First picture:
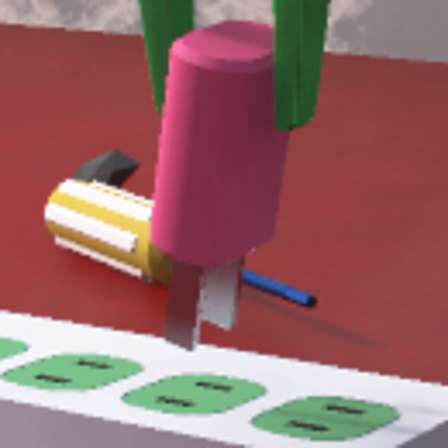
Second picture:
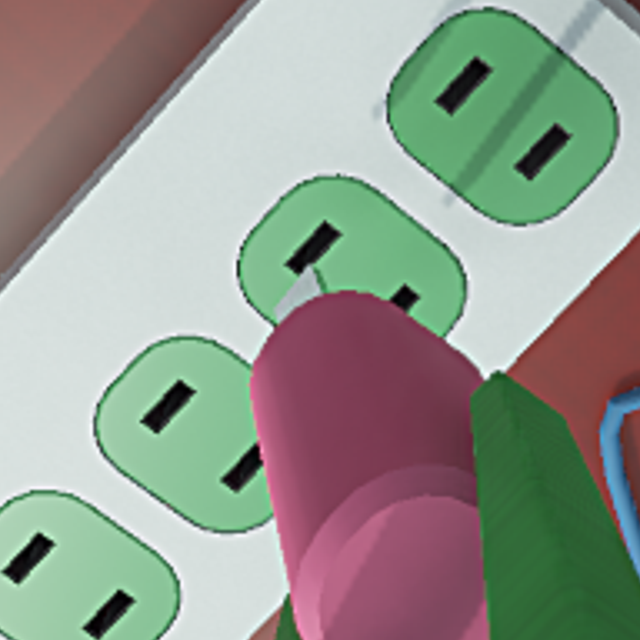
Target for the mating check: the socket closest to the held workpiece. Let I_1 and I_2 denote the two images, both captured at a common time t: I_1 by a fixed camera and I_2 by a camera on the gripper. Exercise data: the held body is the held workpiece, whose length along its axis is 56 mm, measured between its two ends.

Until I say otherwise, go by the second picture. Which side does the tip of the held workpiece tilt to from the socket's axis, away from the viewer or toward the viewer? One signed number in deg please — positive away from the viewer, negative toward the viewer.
7
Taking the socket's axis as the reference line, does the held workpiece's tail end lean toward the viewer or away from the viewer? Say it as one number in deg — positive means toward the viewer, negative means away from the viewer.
7
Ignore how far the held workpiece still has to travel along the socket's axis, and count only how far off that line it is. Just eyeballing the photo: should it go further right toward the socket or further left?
It should go further right.
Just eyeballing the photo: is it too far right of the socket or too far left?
It's too far left.
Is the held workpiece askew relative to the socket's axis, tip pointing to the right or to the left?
left
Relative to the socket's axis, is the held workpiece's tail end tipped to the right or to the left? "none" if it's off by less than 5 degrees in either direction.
right
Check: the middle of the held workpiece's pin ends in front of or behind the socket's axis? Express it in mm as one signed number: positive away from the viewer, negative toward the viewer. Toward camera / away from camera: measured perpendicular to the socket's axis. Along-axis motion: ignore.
-0.6
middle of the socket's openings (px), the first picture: [195, 393]
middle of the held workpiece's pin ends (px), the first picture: [199, 335]
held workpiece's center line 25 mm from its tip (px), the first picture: [216, 207]
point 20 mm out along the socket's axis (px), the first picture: [195, 285]
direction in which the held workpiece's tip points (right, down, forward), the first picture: [-0.13, 0.86, 0.49]
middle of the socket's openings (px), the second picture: [353, 280]
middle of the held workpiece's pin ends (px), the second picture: [340, 318]
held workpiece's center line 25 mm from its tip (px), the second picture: [382, 422]
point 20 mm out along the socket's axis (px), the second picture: [340, 367]
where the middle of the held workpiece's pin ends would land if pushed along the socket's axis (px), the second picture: [347, 275]
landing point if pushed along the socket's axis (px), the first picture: [198, 392]
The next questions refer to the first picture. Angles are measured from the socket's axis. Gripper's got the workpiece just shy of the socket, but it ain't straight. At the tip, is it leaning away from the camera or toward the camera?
Away
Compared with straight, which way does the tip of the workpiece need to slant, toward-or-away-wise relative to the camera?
Toward the camera
